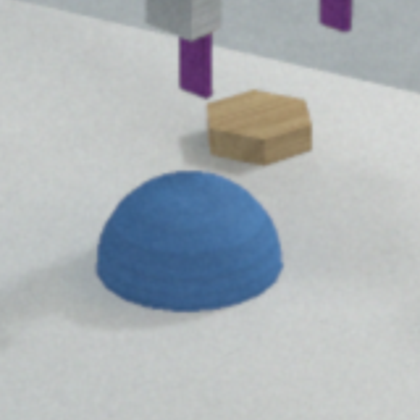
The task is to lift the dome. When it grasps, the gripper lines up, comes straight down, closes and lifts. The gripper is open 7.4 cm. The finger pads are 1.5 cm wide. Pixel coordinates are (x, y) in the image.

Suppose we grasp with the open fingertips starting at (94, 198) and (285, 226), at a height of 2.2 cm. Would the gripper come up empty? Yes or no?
Yes
